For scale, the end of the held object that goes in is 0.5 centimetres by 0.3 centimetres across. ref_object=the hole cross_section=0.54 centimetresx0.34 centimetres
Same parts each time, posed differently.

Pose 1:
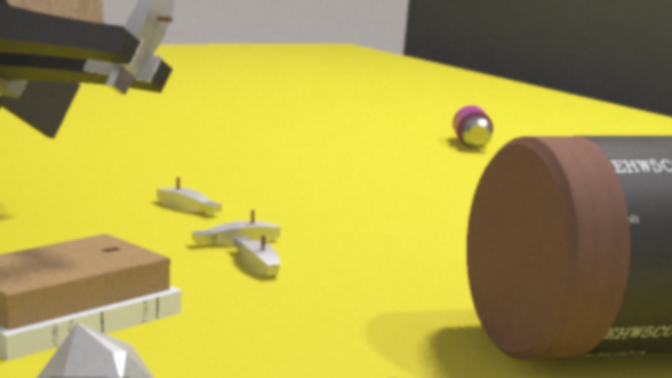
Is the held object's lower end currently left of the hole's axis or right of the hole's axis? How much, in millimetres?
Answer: Right, 1.7 mm

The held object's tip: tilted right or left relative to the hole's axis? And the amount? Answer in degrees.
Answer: Left, 26°
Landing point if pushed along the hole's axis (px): [116, 248]
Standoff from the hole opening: 43.8 mm

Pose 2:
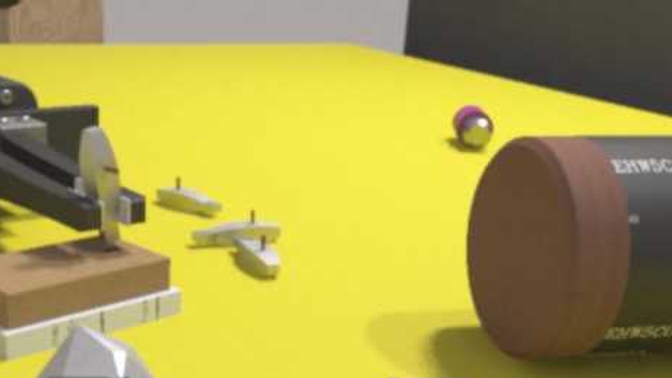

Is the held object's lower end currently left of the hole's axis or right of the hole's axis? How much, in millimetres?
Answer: 0.0 mm

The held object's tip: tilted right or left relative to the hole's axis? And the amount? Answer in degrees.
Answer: Right, 8°
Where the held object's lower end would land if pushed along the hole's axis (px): [110, 249]
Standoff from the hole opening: 2.5 mm

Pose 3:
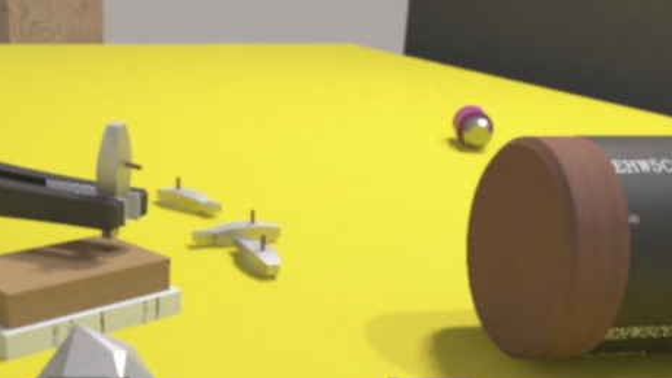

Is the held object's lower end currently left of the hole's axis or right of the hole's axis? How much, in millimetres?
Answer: Left, 0.1 mm

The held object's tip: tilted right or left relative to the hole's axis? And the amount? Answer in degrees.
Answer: Left, 3°
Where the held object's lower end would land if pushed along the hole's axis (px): [110, 249]
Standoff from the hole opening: 3.9 mm

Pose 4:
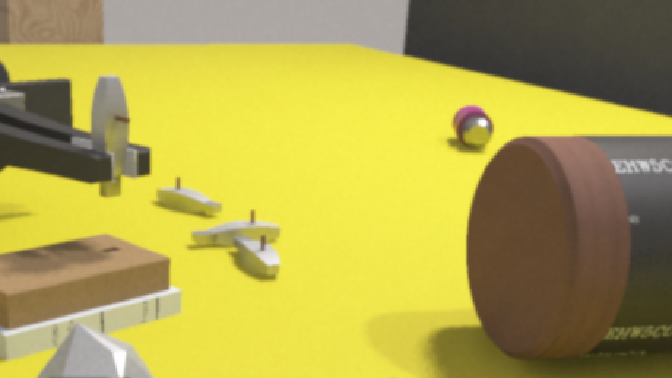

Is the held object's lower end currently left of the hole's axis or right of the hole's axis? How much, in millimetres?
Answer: 0.0 mm

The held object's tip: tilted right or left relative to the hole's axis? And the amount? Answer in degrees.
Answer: 0°
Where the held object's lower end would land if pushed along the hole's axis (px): [110, 249]
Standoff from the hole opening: 15.4 mm

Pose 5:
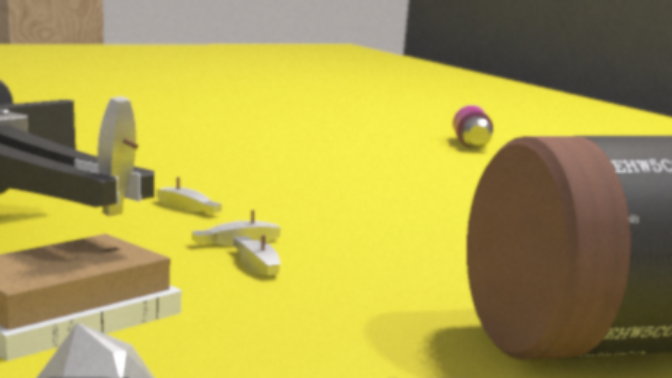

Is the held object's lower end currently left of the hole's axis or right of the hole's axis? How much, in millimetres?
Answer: Right, 0.5 mm

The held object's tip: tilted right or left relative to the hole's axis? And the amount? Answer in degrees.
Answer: Left, 4°
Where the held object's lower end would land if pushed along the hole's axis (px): [112, 251]
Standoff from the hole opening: 10.7 mm

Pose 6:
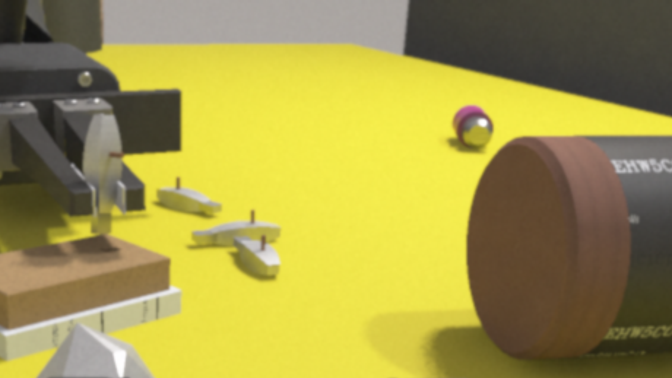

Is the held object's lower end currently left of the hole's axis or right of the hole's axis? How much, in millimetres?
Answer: Left, 2.7 mm

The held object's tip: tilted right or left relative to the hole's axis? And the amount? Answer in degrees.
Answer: Left, 2°
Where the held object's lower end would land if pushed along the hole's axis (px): [101, 251]
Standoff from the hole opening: 5.2 mm
